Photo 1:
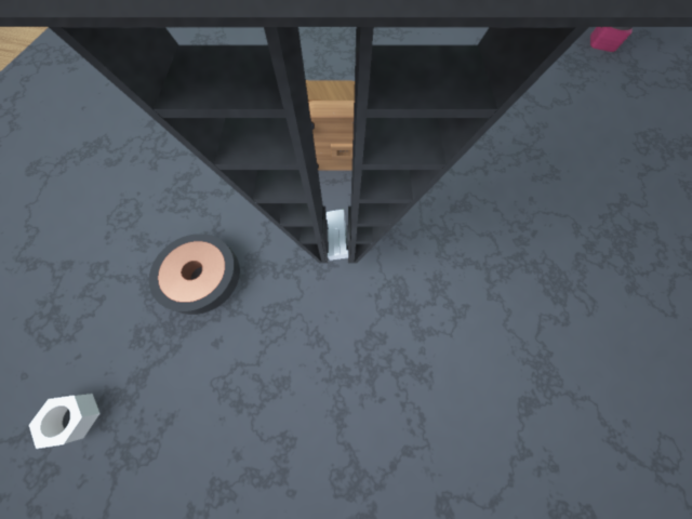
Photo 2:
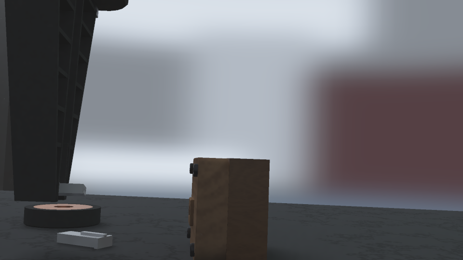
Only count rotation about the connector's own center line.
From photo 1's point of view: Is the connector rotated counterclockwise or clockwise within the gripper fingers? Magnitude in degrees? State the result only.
counterclockwise, 12°
